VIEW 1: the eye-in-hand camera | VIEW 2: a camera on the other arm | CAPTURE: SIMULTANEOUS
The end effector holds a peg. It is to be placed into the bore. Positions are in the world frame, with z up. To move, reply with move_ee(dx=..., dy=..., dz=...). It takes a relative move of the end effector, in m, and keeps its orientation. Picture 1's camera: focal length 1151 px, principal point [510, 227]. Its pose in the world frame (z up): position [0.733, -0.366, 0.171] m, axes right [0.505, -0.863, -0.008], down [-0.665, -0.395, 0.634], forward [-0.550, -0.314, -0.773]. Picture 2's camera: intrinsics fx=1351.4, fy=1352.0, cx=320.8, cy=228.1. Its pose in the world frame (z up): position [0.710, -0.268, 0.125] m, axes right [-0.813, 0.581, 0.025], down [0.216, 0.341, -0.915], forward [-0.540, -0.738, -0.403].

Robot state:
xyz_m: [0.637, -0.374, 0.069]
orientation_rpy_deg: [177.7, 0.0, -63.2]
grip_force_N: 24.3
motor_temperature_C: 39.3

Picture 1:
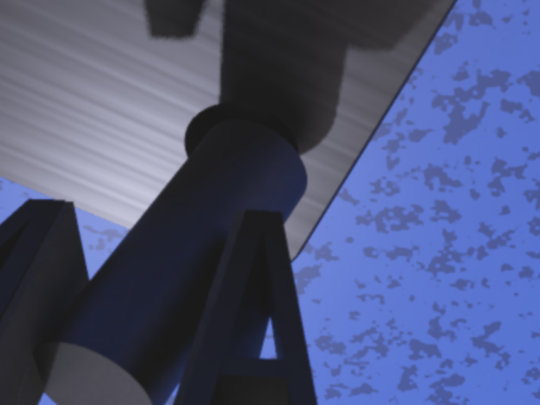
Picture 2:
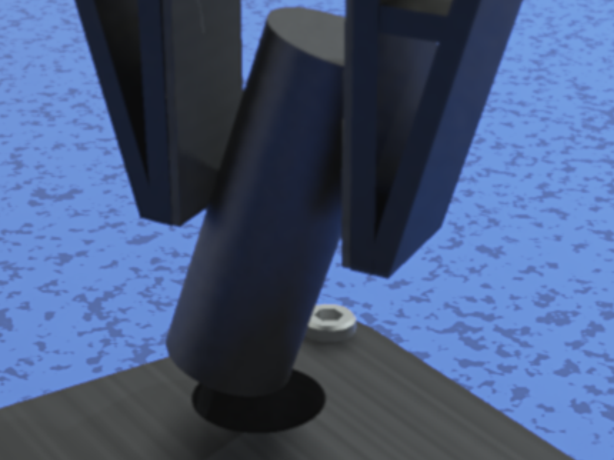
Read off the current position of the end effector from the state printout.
[0.637, -0.374, 0.069]
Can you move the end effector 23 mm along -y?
move_ee(dx=0.000, dy=-0.023, dz=0.000)
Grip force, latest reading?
24.3 N
